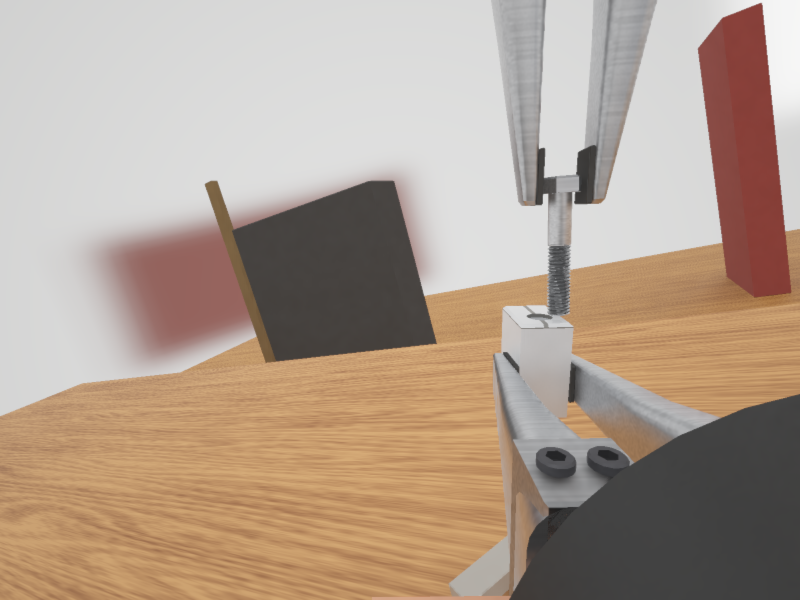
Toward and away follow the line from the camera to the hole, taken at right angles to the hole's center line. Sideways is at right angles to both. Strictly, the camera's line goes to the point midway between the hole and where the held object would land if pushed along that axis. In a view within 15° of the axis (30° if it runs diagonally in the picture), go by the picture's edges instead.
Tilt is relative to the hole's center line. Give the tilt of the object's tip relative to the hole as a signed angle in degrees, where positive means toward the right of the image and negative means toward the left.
+3°
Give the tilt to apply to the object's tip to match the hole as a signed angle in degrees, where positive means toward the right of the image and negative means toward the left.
-3°
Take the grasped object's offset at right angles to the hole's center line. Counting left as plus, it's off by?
-6.3 mm
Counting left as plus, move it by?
6.3 mm
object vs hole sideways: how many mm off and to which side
6.3 mm, right
